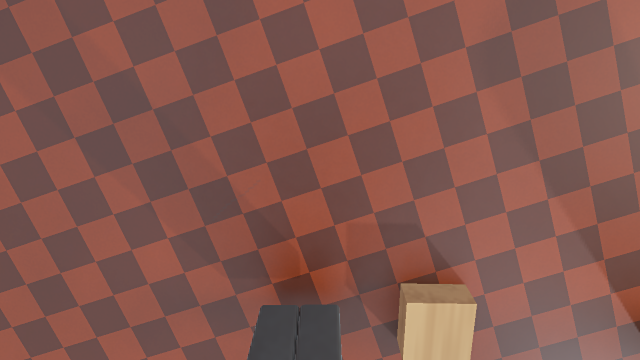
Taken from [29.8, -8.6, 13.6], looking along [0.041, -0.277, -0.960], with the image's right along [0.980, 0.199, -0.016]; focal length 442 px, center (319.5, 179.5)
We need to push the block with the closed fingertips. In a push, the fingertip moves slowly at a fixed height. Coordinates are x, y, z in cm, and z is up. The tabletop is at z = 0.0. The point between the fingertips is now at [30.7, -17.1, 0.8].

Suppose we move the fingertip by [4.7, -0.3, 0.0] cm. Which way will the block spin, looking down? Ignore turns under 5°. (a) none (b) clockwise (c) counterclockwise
c

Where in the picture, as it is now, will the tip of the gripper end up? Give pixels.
[436, 351]

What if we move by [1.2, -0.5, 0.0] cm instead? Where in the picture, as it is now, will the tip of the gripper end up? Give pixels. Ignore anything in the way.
[331, 336]
